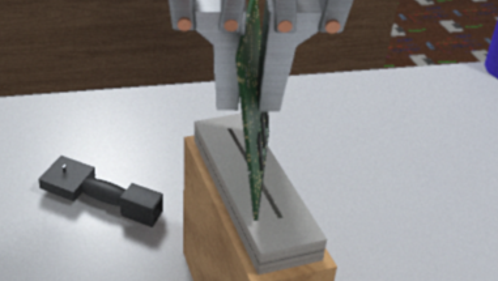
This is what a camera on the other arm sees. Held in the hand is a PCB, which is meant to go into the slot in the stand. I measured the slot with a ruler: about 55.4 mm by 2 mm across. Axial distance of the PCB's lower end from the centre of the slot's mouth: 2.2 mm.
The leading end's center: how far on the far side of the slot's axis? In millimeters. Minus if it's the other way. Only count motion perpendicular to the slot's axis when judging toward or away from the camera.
-3.8
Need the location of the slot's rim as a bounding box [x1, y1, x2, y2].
[227, 128, 282, 217]
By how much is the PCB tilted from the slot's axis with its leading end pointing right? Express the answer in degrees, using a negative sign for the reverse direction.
9
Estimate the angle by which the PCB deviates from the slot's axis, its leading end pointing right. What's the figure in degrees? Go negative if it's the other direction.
9
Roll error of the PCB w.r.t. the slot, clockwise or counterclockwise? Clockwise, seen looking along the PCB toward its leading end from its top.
Clockwise
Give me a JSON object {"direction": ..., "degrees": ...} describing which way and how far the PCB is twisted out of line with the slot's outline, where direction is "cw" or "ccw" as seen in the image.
{"direction": "cw", "degrees": 28}
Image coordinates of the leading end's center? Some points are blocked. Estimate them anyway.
[262, 172]
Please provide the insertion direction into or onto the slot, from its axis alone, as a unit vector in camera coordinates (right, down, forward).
[0.02, 0.85, 0.53]
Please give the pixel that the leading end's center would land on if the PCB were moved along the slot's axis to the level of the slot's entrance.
[261, 176]
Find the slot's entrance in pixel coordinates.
[252, 168]
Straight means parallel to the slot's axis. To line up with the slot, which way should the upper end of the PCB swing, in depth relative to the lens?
Toward the lens
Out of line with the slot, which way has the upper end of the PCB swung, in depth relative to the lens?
Away from the lens
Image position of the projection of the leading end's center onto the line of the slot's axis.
[253, 164]
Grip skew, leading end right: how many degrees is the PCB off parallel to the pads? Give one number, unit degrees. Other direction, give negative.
8
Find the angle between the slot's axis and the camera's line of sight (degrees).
48 degrees
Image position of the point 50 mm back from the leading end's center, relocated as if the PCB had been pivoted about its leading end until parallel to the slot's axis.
[272, 68]
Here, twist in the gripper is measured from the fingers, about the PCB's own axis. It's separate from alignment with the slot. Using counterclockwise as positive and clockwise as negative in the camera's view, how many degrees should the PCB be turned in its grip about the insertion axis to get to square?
+10°
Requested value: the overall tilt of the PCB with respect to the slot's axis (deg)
9 degrees
